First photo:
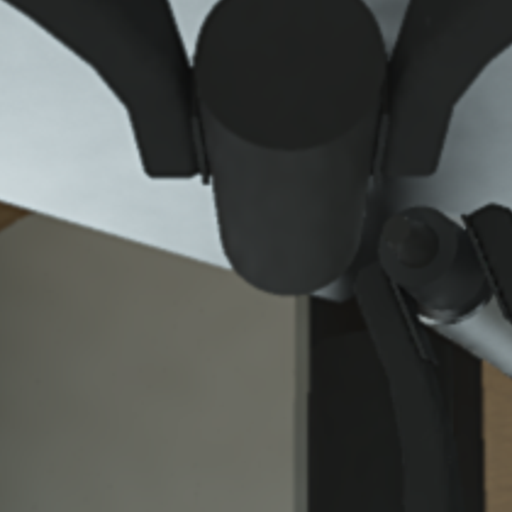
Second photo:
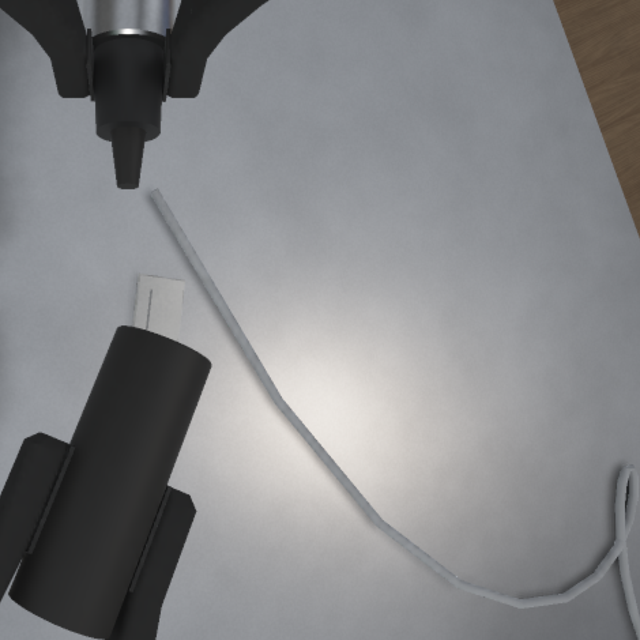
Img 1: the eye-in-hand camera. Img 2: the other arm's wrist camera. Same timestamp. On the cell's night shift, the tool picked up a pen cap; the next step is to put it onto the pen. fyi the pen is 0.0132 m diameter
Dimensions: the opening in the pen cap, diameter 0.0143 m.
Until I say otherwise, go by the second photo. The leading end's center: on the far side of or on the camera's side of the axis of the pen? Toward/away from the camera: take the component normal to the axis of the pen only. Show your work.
The second photo: leading end at (164, 345), pen at (127, 186)
The first photo: leading end at (290, 228), pen at (396, 229)
Let g be the gap along the axis, d the offset away from the second photo's camera, and s the offset to the right in the second photo
s ≈ 6.5 mm
In the second photo it looks 26.8 mm out along the axis: 0.96 g + 0.28 d - 0.01 s = 26.8
In the first photo it looks 10.2 mm out along the axis: 0.38 g + 0.83 d + 0.4 s = 10.2
Solving: g = 29.2 mm, d = -4.2 mm
Answer: camera's side

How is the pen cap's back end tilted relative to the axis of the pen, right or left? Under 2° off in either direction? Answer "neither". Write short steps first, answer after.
Leading end at (164, 345)
30 mm back along its center line: (97, 516)
If it were straight, that would be at (165, 530)
The difference has a component of 67.6 px left
At about 6.18 px/mm, that's 67.6 / 6.18 = 10.9 mm
Its back end leans asin(10.9 / 30) = 21° that way, so its leading end points right
Answer: left

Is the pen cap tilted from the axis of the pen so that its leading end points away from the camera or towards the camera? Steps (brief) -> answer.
If it were straight, the pen cap would be seen about 85° from end-on
It's seen about 80° from end-on
Its back end leans 85 - 80 = 5° towards the camera, so its leading end points away from the camera
Answer: away

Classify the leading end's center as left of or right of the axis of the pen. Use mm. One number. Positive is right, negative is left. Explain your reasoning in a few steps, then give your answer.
Leading end at (164, 345), pen at (127, 186)
Gap along the axis ≈ 29.2 mm
Pushed straight on, it lands at (164, 179)
Its miss has a component of 36.4 px right
Scale that way ≈ 5.6 px/mm
Offset = 36.4 / 5.6 = 6.5 mm
Answer: 6.5
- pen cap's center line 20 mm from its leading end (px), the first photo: (289, 166)
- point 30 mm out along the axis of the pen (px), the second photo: (126, 352)
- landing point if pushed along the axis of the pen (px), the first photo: (366, 277)

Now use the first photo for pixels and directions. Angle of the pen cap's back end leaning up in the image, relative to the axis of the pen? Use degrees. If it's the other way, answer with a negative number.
4

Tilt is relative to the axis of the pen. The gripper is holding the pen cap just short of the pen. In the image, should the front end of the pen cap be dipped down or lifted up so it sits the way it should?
up

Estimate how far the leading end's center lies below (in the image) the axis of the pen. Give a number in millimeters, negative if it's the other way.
6.4

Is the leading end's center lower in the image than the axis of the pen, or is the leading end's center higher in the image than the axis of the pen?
lower
